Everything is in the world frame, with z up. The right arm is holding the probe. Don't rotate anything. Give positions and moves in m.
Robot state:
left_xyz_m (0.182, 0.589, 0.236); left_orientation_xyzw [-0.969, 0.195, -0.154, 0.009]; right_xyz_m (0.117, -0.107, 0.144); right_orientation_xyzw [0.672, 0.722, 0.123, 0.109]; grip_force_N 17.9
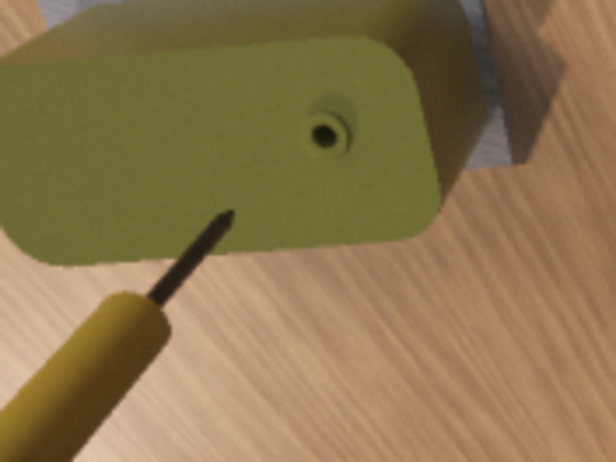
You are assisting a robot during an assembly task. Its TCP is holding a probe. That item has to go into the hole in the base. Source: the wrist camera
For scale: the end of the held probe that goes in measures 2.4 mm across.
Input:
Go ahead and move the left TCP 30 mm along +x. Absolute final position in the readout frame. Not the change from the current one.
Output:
(0.212, 0.589, 0.236)
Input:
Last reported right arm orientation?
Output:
[0.672, 0.722, 0.123, 0.109]
